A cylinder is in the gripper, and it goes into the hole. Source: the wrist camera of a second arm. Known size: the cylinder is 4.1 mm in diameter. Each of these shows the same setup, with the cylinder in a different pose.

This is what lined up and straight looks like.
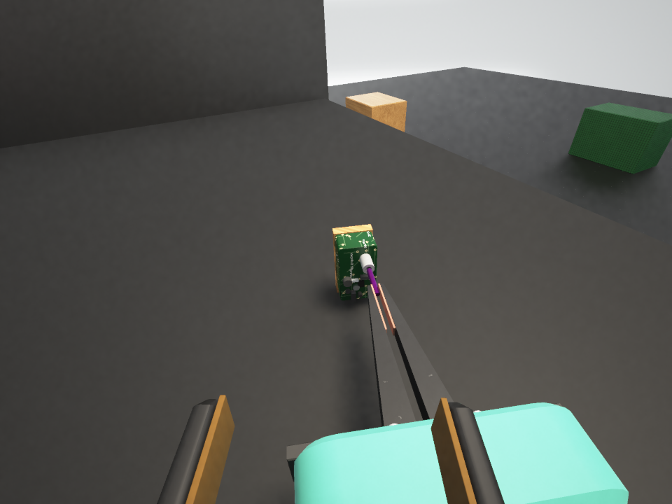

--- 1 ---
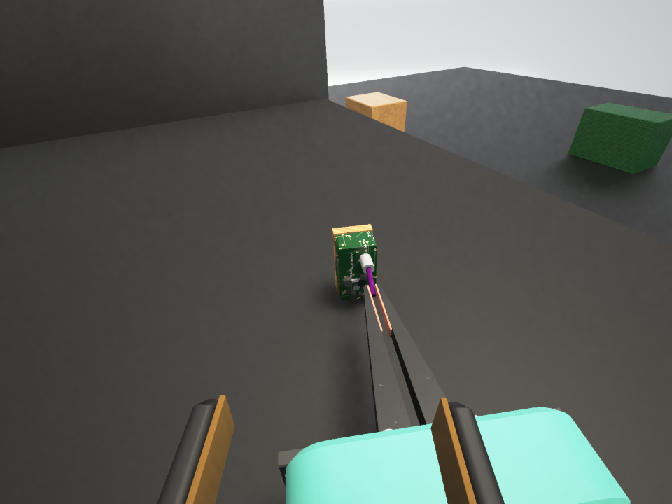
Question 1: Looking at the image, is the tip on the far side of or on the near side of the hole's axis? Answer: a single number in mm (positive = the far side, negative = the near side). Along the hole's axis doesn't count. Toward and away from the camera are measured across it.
-2.9

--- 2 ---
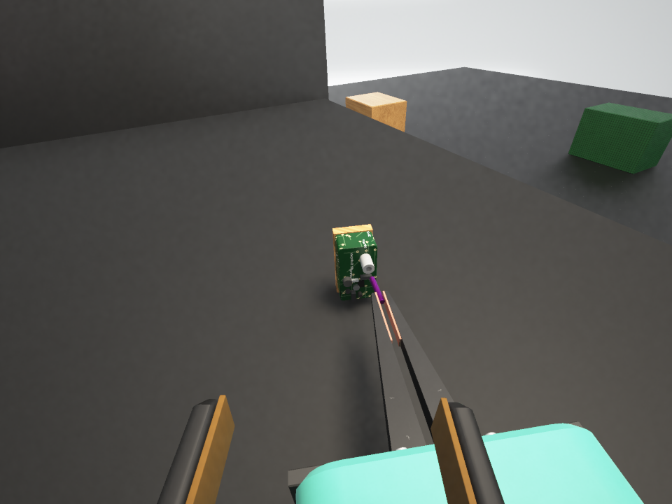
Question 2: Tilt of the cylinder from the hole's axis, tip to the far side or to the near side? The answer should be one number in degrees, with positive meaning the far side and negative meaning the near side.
4
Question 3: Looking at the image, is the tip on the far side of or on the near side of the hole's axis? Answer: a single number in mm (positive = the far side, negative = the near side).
0.0

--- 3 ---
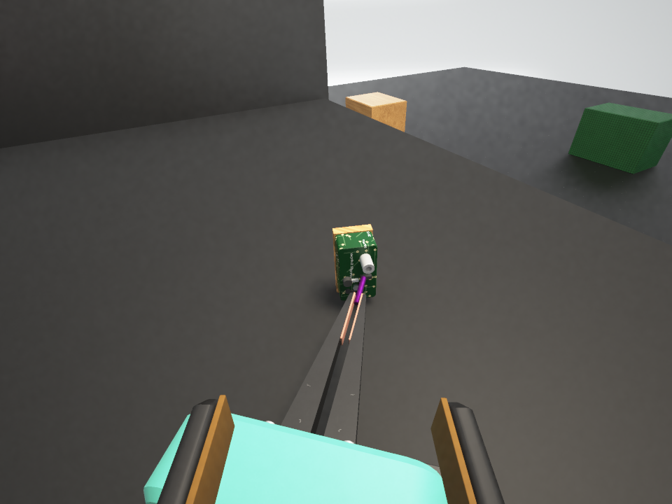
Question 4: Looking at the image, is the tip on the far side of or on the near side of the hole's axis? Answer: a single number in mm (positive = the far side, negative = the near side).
3.4
